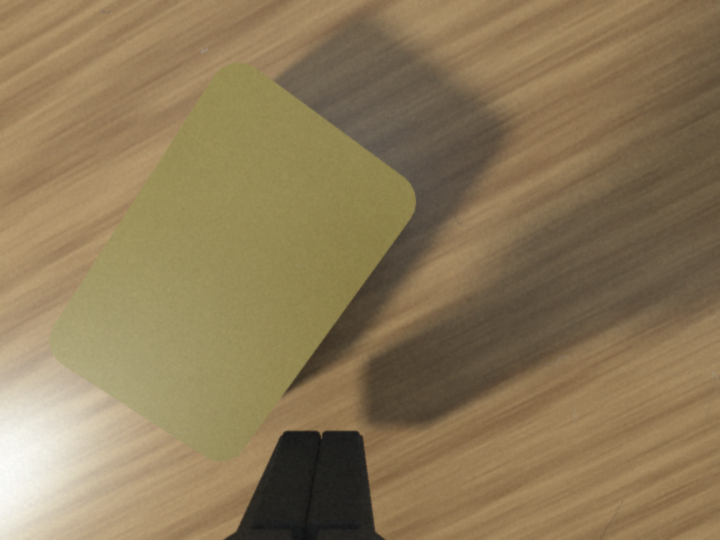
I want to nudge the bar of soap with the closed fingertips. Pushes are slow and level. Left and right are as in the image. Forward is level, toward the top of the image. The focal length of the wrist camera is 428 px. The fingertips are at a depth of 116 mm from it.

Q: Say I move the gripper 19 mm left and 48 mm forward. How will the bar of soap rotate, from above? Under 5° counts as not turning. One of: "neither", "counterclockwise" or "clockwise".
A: clockwise

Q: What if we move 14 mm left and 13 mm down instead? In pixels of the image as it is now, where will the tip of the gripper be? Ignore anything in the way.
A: (279, 444)

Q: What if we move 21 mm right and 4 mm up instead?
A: (399, 477)

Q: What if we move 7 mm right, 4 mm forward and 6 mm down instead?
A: (348, 444)

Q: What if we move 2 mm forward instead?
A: (321, 462)
